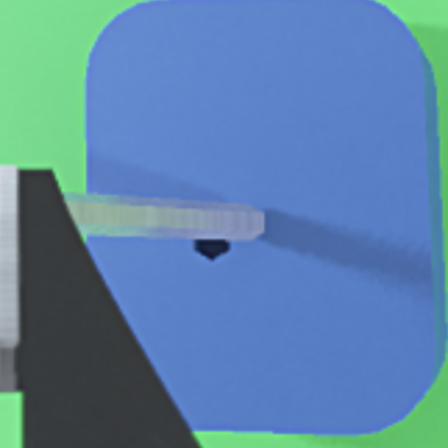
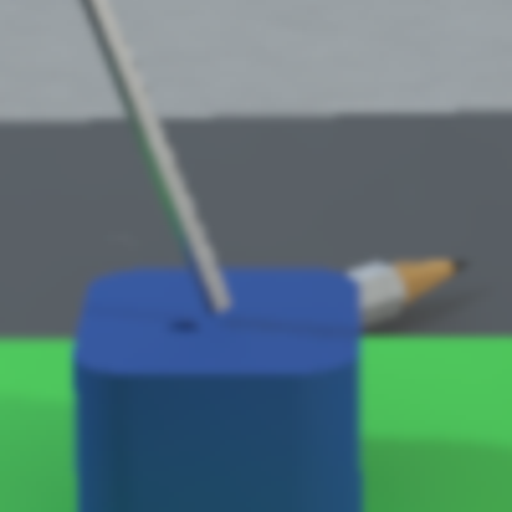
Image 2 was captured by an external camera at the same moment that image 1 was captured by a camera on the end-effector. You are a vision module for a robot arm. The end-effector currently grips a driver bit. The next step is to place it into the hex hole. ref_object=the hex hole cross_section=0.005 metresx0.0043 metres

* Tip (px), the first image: (251, 222)
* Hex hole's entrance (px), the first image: (211, 239)
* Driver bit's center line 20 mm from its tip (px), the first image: (161, 218)
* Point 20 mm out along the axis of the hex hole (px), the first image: (178, 239)
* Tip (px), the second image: (219, 309)
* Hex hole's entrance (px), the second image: (184, 326)
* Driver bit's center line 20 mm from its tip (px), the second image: (169, 185)
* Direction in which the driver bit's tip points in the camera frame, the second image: [0.37, 0.91, 0.20]
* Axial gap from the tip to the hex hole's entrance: 0.0019 m
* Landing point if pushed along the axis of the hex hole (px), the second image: (220, 321)
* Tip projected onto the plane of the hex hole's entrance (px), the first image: (253, 222)
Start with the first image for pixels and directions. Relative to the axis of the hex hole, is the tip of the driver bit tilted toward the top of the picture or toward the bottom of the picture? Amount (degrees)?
Down, 1.2°
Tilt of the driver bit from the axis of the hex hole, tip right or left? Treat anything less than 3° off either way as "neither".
Right
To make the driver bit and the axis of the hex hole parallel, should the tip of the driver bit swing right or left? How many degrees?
Left, 20.3°
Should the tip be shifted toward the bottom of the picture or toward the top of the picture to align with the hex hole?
Down
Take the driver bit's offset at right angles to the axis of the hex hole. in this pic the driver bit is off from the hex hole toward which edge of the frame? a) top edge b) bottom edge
a
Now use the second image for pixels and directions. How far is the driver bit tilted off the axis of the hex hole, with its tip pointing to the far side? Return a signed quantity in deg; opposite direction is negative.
-2.2
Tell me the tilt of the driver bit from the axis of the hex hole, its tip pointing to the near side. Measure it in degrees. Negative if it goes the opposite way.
2.2
